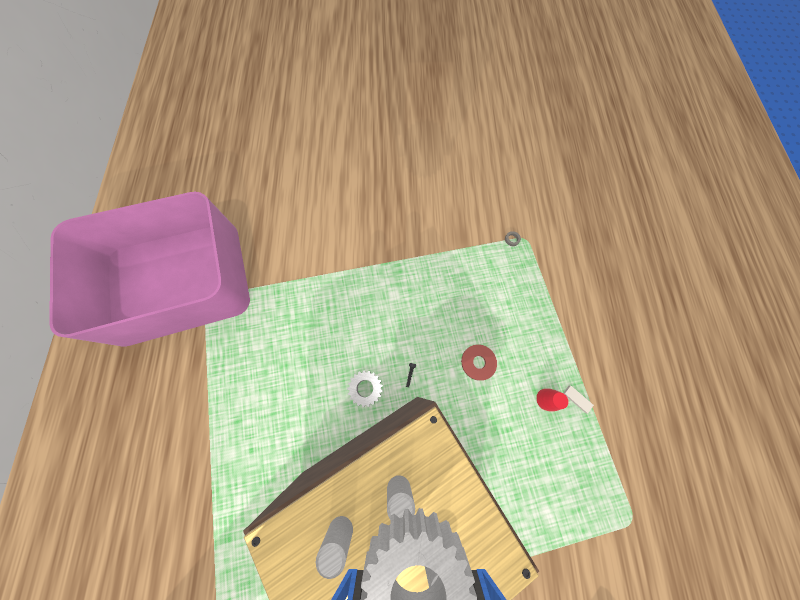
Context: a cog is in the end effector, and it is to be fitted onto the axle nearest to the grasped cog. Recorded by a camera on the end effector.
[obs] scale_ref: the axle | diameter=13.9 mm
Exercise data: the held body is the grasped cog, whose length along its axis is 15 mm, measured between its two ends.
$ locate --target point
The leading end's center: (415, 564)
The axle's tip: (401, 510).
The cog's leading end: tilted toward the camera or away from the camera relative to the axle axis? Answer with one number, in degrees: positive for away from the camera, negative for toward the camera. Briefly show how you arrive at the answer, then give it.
If it were straight, the cog would be seen about 26° from end-on
It's seen about 31° from end-on
Its tail end leans 31 - 26 = 5° away from the camera, so its leading end points toward the camera
Final answer: -5
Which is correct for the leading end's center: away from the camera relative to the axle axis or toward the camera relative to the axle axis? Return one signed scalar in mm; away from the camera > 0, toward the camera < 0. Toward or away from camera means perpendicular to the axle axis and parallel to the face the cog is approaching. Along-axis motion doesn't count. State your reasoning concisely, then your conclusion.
Leading end at (415, 564), axle at (401, 510)
Gap along the axis ≈ 39.1 mm
Pushed straight on, it lands at (408, 518)
Its miss has a component of 9.2 px away from the camera
Scale that way ≈ 2.4 px/mm
Offset = 9.2 / 2.4 = 3.8 mm
Final answer: 3.8
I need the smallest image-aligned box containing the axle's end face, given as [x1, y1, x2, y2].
[390, 497, 412, 523]
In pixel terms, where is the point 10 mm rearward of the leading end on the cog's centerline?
(417, 585)
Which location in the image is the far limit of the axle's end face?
(403, 523)
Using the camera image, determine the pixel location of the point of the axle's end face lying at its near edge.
(399, 497)
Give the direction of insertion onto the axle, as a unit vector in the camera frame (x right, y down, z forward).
[-0.04, 0.29, 0.96]
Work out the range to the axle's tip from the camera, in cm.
17.6 cm
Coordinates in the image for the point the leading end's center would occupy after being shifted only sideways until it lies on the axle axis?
(406, 553)
